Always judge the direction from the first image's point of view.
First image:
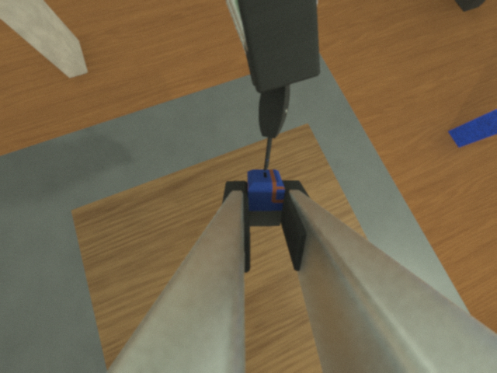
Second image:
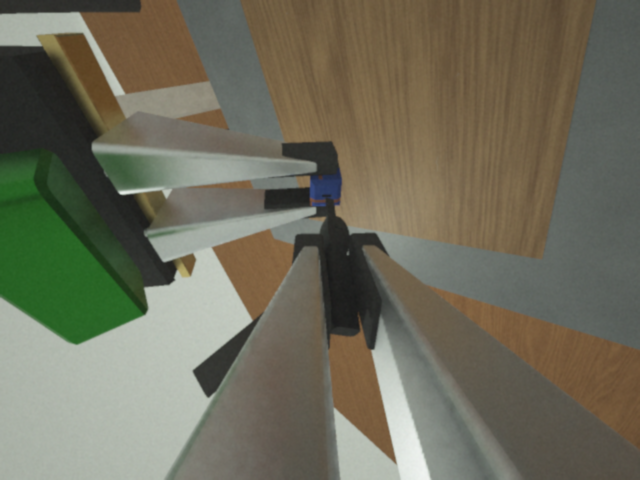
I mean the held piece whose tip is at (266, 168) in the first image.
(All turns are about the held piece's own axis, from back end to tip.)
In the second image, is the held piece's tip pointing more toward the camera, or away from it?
away
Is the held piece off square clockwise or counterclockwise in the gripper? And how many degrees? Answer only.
clockwise, 22.8 deg
